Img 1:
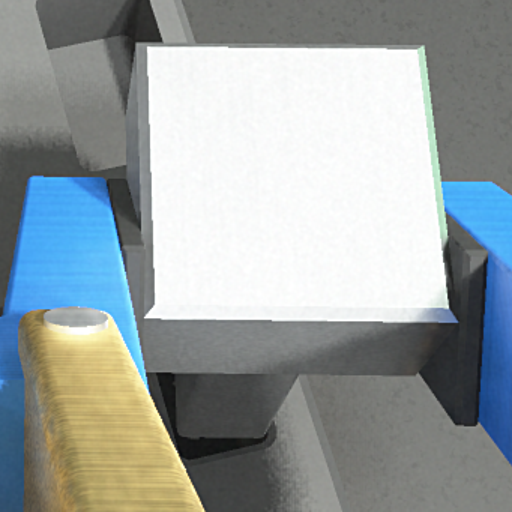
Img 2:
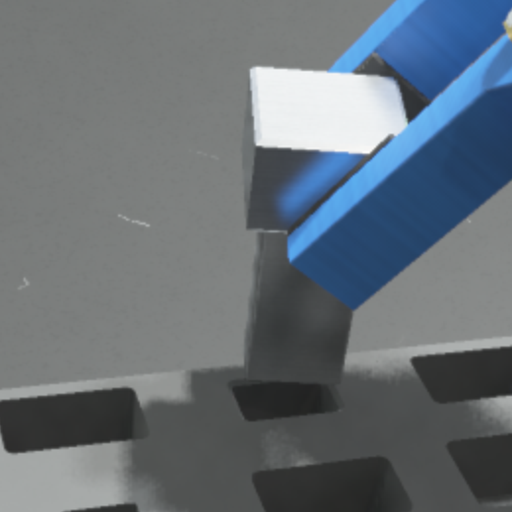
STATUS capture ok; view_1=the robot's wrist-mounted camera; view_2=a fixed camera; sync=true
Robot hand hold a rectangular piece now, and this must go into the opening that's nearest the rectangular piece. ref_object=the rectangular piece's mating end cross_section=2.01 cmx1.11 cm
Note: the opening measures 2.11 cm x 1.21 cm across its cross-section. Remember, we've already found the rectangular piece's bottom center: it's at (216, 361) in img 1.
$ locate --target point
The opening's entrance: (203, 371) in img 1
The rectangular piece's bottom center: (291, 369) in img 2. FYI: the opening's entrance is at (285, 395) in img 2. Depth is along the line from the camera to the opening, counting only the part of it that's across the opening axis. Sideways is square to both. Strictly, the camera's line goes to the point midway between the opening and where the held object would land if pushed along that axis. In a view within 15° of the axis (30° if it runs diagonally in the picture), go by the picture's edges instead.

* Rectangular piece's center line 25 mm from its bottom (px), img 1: (241, 298)
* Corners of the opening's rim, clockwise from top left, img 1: (138, 307), (224, 287), (271, 439), (182, 460)
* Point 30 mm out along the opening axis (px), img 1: (236, 297)
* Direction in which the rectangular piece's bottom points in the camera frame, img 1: [0.02, 0.46, 0.89]
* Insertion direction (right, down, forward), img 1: [0.00, 0.46, 0.89]
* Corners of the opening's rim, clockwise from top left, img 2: (230, 383), (323, 373), (341, 407), (246, 418)
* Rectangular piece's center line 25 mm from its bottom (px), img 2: (305, 271)
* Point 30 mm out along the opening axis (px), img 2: (302, 277)
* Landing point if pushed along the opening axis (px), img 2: (287, 392)
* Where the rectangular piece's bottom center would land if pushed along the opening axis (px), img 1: (210, 375)
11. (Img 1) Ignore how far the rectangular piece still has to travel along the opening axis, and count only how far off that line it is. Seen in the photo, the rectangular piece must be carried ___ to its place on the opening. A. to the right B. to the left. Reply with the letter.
B
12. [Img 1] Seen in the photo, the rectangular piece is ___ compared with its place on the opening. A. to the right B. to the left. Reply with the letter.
A
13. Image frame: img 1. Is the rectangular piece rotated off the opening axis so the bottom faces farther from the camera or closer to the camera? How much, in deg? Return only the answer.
0.6 degrees farther
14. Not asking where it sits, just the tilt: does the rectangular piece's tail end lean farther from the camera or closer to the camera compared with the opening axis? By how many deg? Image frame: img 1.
0.6 degrees closer
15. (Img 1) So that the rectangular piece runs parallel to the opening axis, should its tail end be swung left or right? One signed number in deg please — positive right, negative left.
0.8
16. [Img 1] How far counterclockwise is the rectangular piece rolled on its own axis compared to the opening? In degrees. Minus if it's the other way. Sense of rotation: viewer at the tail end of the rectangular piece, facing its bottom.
-14.1
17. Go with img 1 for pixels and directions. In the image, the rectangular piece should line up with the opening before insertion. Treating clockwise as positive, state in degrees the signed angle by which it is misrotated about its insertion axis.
+14.1°
